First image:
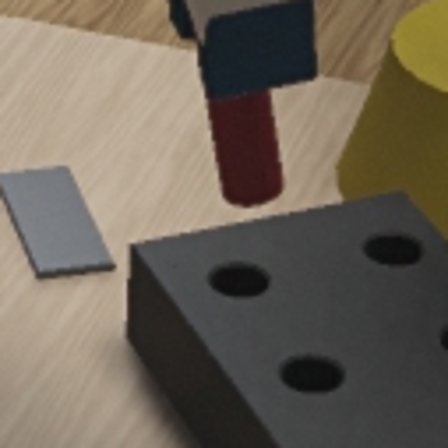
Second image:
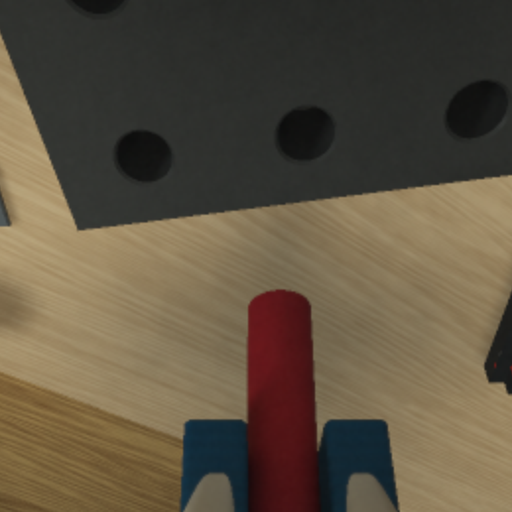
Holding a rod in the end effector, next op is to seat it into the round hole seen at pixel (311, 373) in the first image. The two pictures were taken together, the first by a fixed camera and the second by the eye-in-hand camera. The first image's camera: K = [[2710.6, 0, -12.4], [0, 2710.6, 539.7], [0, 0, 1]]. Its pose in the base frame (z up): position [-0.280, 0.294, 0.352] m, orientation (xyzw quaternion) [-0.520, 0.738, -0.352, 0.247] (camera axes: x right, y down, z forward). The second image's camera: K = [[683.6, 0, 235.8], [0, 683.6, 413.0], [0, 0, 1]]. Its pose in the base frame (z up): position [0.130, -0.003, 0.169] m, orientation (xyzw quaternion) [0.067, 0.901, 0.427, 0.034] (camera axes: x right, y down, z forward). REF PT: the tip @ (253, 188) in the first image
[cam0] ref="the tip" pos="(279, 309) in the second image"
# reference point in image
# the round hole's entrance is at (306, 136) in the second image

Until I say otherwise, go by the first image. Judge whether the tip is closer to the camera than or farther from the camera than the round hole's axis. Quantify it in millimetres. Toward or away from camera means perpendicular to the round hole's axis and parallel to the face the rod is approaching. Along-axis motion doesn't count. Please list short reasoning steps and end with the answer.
The first image: tip at (253, 188), round hole at (311, 373)
The second image: tip at (279, 309), round hole at (306, 136)
Let g be the gap along the axis, d the offset away from the first image's camera, and s the offset to the right in the first image
s ≈ -14.9 mm
In the first image it looks 35.3 mm out along the axis: 0.82 g + 0.58 d + 0.01 s = 35.3
In the second image it looks -9.2 mm across the axis (right is positive): -0.87 d + 0.49 s = -9.2
Solving: g = 41.7 mm, d = 2.2 mm
Final answer: Farther, 2.2 mm

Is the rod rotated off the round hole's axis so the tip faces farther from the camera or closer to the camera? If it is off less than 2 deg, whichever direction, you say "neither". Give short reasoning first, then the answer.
Tip at (253, 188)
20 mm back along its center line: (239, 103)
If it were straight, that would be at (259, 100)
The difference has a component of 3.0 px closer to the camera
At about 2.6 px/mm, that's 3.0 / 2.6 = 1.2 mm
Its back end leans asin(1.2 / 20) = 3° that way, so its tip points farther from the camera
Final answer: Farther

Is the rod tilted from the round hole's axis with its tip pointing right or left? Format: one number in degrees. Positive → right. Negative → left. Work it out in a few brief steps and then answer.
Tip at (253, 188)
20 mm back along its center line: (239, 103)
If it were straight, that would be at (259, 100)
The difference has a component of 20.0 px left
At about 5.19 px/mm, that's 20.0 / 5.19 = 3.9 mm
Its back end leans asin(3.9 / 20) = 11° that way, so its tip points right
Final answer: 11

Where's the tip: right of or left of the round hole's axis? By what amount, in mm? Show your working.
Tip at (253, 188), round hole at (311, 373)
Gap along the axis ≈ 41.9 mm
Pushed straight in, it lands at (240, 361)
Its miss has a component of 72.4 px left
Scale that way ≈ 4.85 px/mm
Offset = 72.4 / 4.85 = 14.9 mm
Final answer: Left, 14.9 mm
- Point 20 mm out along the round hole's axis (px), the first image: (319, 292)
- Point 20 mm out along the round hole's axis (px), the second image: (312, 187)
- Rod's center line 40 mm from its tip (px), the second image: (283, 499)
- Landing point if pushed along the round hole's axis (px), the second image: (273, 189)

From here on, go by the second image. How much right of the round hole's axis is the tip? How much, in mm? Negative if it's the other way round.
-8.6

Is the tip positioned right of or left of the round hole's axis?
Left
